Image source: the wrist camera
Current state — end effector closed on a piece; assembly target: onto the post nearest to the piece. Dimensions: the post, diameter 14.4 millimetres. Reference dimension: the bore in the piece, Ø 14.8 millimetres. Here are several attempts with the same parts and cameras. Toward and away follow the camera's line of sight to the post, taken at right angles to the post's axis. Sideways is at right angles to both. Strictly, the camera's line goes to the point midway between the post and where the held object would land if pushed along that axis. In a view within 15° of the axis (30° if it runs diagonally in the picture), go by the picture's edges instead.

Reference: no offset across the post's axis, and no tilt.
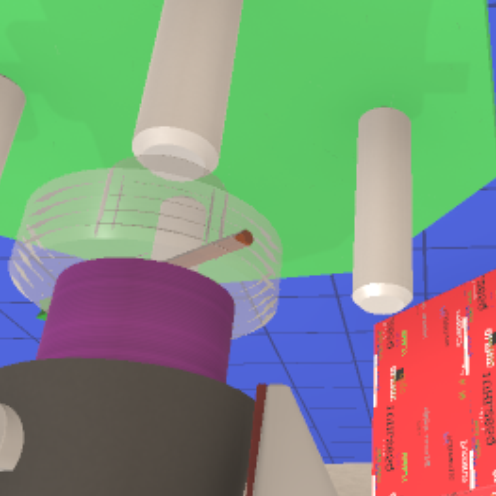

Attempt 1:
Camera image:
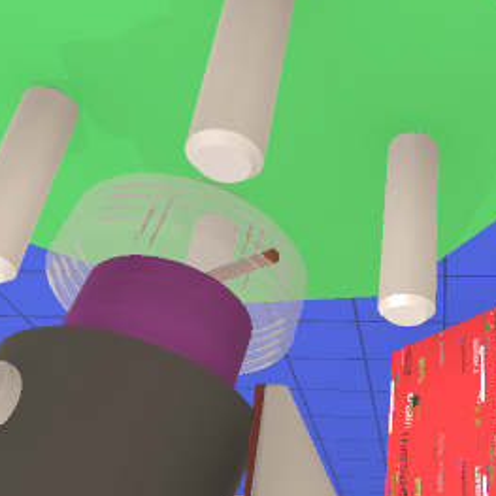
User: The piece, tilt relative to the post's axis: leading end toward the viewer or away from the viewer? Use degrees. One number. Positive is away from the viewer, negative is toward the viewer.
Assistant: 6.1
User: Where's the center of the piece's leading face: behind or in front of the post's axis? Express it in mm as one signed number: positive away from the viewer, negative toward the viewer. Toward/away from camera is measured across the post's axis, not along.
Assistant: 0.0
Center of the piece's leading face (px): (210, 219)
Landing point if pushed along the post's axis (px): (222, 164)
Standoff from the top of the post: 12.5 mm
